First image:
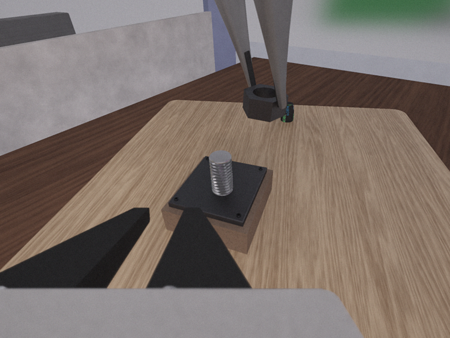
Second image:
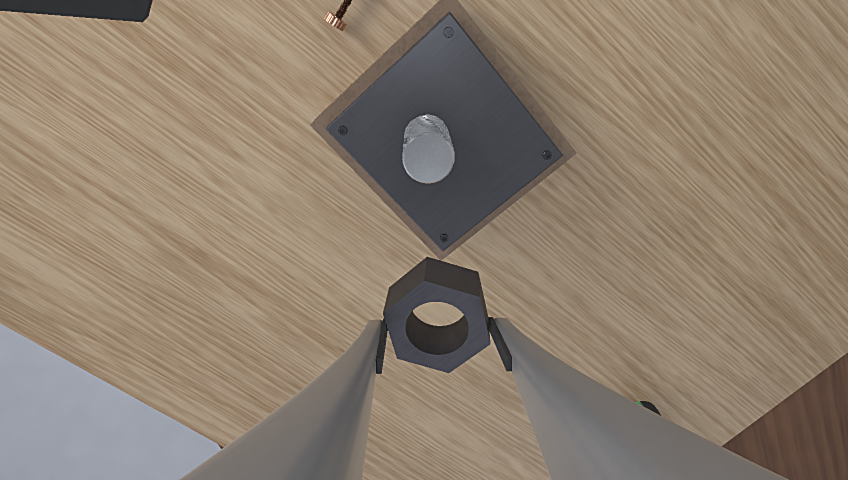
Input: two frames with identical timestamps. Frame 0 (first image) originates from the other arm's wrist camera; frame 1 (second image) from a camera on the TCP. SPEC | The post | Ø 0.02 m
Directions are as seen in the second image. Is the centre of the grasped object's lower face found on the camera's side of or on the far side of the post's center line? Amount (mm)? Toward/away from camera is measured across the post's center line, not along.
Far side, 44.5 mm
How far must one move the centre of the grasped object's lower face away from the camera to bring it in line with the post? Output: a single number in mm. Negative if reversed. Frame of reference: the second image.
-44.5
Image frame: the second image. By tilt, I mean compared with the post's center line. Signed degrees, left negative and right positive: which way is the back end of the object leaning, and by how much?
-5°
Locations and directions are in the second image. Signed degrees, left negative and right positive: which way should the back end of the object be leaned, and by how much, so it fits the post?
+5°
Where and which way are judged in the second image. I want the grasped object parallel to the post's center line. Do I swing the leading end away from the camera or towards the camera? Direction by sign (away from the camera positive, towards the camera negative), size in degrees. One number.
2
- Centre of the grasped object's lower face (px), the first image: x=263, y=111
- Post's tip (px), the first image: x=220, y=156
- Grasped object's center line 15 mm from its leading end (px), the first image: x=265, y=94
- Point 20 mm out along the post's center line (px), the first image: x=218, y=135
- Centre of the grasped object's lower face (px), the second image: x=438, y=301
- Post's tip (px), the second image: x=428, y=159
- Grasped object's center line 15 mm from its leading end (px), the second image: x=437, y=325
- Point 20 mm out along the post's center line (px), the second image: x=429, y=174
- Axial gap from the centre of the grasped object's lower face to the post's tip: 28.2 mm
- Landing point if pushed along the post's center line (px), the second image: x=436, y=266
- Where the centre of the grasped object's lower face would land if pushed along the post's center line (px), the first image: x=262, y=140
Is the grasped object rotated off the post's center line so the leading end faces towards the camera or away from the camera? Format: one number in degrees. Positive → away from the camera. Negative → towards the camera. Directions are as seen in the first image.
3
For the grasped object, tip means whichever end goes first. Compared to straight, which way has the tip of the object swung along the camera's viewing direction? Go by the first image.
Away from the camera
